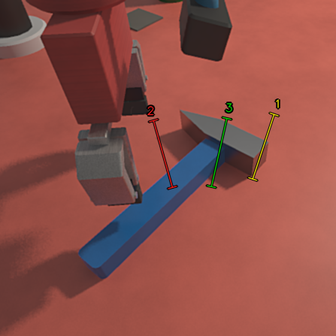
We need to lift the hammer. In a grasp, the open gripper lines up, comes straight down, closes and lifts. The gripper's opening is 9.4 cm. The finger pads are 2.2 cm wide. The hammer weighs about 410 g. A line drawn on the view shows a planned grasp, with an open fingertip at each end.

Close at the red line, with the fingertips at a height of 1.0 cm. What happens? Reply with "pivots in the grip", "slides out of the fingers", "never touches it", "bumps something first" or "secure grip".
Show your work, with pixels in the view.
Open fingertips: [153, 120] and [172, 187]
Way in: a finger hits the hammer at [158, 185].
Answer: bumps something first
